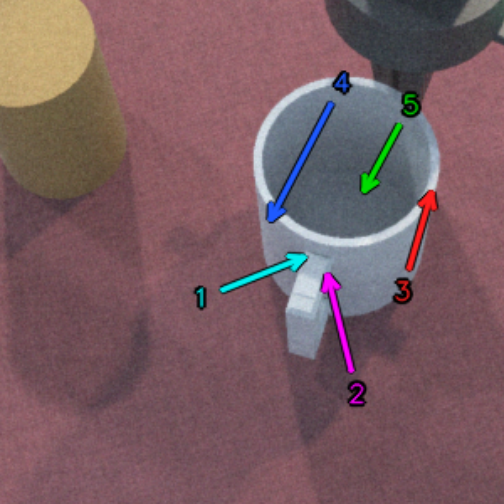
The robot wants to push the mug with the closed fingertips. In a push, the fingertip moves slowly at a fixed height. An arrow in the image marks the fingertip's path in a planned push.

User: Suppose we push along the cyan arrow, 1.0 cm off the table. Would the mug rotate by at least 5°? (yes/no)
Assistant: no

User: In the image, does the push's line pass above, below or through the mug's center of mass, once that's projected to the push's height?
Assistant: Through it

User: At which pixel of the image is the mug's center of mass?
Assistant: (340, 220)

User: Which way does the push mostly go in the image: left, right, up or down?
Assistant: right

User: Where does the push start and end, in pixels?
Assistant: From (222, 289) to (303, 257)
